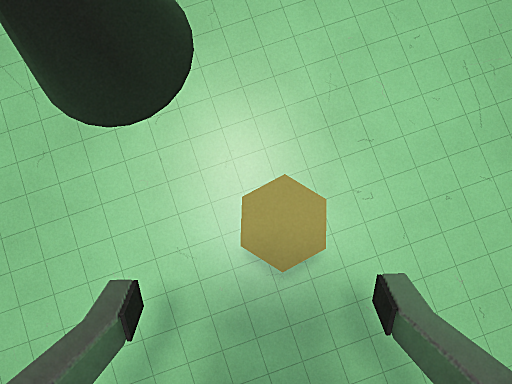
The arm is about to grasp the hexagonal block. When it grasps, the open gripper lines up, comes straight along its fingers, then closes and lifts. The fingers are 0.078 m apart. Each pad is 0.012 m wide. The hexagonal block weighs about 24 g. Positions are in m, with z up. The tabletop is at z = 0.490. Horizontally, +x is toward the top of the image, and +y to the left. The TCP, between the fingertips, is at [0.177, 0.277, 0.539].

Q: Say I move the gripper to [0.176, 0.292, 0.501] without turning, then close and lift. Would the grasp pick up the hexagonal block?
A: No

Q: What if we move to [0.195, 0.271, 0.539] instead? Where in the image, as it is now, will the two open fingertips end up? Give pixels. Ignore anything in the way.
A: [160, 238] and [389, 233]

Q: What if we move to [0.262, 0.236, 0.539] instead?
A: [263, 50] and [479, 45]

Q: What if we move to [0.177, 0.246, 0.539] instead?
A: [233, 292] and [466, 287]

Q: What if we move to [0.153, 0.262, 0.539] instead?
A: [184, 366] and [422, 361]

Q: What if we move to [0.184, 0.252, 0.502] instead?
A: [227, 261] and [403, 257]
